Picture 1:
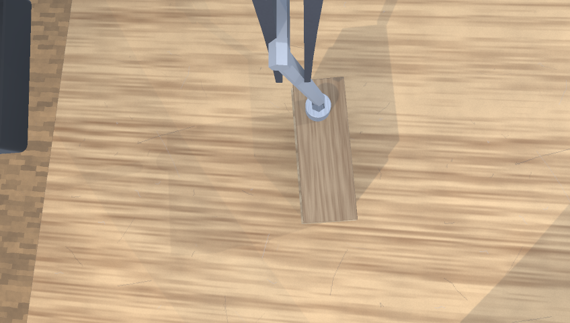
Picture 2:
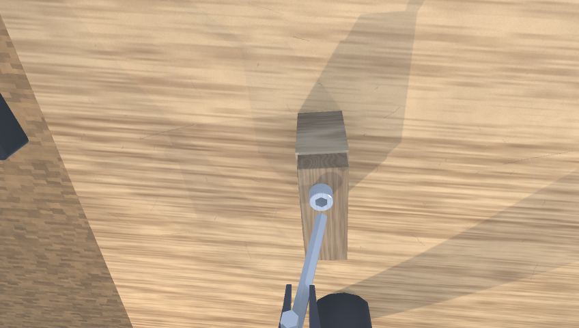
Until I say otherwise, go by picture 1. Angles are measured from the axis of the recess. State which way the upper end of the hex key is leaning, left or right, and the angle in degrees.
Left, 11 degrees

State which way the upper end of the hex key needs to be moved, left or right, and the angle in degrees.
Right, 11 degrees

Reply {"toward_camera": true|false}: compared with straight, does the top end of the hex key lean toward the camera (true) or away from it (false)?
{"toward_camera": true}

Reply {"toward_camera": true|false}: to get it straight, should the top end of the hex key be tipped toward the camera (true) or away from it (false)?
{"toward_camera": false}

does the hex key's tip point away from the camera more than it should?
yes
